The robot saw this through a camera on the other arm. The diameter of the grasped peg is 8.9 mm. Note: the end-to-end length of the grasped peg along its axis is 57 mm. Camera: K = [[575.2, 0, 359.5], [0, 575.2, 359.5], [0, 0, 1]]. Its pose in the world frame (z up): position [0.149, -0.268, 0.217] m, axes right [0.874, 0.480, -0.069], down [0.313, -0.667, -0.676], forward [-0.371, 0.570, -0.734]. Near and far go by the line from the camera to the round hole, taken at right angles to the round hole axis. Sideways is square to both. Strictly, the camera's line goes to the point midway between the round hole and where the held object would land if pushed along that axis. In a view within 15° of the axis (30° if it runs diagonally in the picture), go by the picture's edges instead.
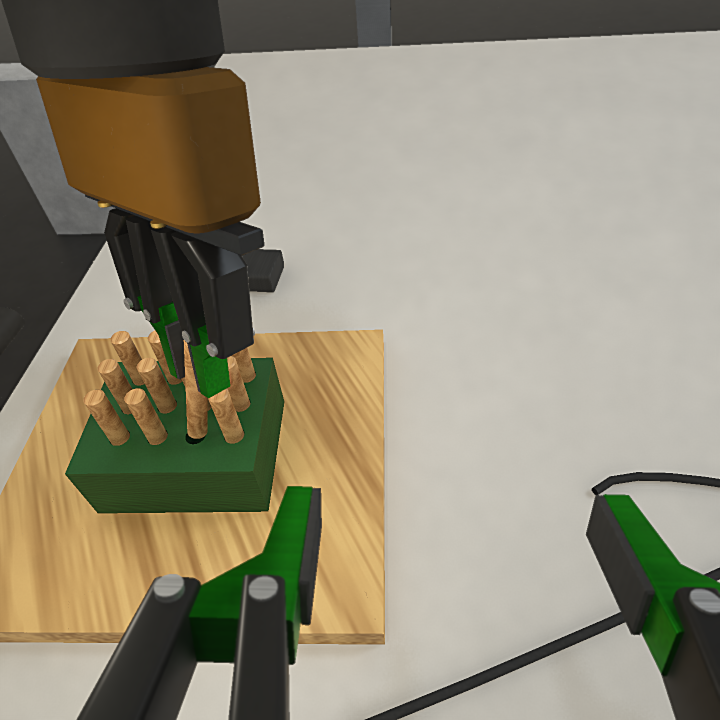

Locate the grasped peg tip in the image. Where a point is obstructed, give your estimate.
[197, 432]

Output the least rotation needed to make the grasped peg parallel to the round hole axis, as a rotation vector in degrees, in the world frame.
[10, -11, 0]

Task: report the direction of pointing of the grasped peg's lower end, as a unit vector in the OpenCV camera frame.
[-0.18, 0.72, 0.68]

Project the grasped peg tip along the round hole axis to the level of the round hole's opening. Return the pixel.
[200, 437]

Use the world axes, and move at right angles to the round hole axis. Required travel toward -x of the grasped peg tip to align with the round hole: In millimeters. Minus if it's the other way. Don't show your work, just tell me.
2.5

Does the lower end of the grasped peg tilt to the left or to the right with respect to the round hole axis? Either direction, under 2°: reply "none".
left

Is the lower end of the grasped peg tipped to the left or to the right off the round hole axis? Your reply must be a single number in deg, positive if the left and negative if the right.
14

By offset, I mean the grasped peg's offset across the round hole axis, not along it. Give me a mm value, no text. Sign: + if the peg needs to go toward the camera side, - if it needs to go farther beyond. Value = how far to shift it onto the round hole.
-2.0

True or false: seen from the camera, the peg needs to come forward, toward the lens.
False

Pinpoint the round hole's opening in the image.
[195, 435]

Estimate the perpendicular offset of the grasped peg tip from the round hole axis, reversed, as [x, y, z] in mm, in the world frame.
[-2.5, -0.2, 0.0]

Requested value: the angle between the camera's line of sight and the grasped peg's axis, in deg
39°

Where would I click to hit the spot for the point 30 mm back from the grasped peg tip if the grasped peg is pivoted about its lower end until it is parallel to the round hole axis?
[177, 389]

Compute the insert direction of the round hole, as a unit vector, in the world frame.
[0.00, 0.00, -1.00]
